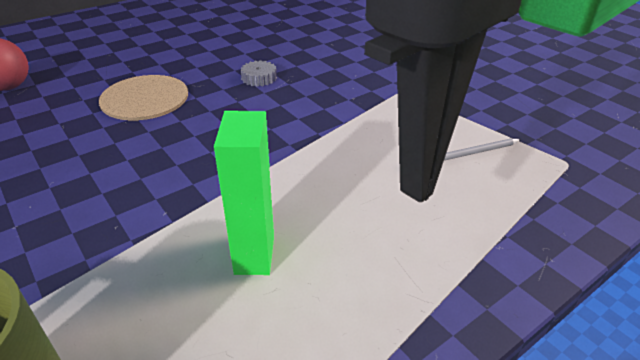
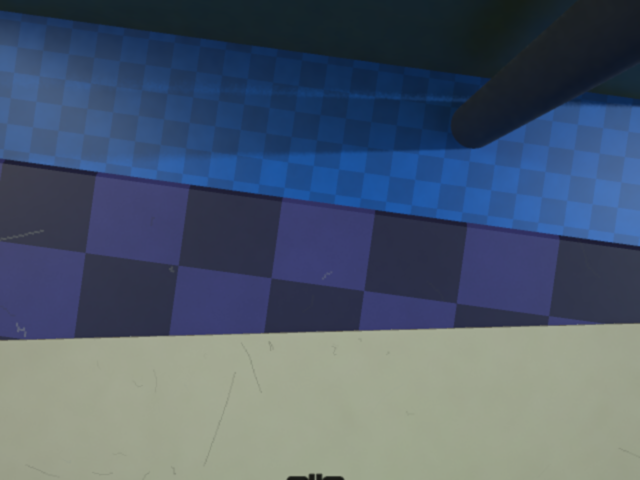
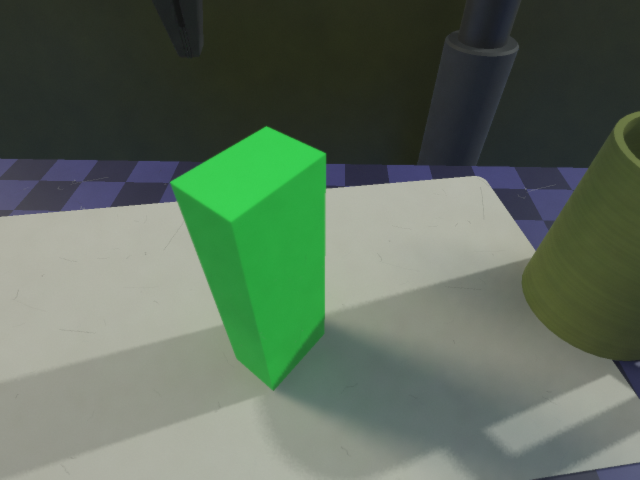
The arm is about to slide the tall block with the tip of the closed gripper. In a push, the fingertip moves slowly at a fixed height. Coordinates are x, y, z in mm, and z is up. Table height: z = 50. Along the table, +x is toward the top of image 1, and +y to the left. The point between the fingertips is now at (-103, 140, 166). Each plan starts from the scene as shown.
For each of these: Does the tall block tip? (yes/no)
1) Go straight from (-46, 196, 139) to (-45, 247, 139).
yes
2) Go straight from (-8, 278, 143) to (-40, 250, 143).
yes
